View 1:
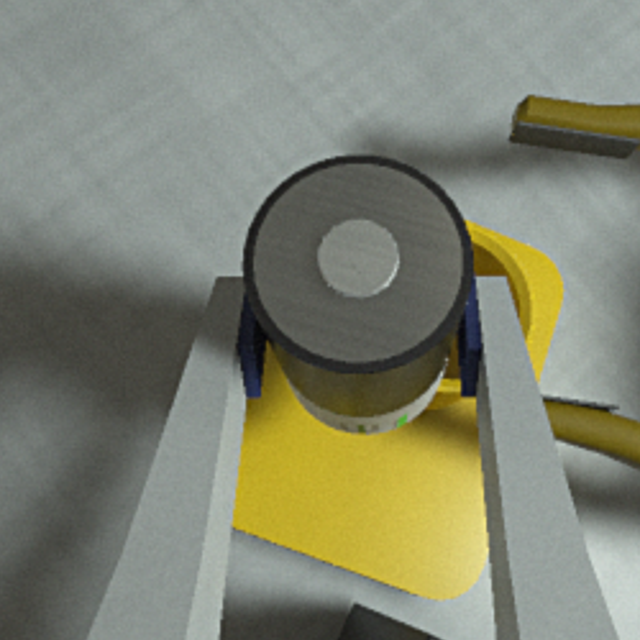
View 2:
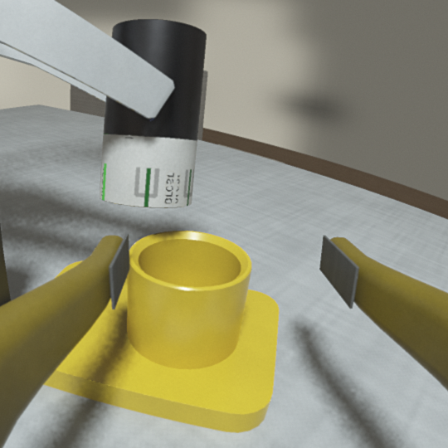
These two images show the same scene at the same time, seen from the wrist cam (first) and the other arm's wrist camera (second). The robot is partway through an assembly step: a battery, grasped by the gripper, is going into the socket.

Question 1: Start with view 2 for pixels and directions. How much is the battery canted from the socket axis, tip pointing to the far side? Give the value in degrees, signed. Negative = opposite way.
-12
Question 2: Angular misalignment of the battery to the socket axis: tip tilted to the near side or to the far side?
Near side
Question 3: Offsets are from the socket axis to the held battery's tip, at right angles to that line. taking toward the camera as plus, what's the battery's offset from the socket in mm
-20 mm
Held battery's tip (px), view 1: (364, 354)
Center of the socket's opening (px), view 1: (452, 304)
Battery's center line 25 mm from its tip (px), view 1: (362, 323)
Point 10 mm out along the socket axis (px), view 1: (465, 293)
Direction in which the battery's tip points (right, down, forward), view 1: [0.00, 0.28, 0.96]
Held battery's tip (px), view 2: (145, 200)
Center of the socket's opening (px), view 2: (190, 255)
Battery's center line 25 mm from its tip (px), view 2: (150, 130)
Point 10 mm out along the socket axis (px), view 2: (193, 227)
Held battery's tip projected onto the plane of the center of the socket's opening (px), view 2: (144, 227)
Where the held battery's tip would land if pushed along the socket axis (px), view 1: (355, 363)
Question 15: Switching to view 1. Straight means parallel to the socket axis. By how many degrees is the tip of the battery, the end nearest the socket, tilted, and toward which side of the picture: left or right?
12° to the right
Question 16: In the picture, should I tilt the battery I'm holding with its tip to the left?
Yes
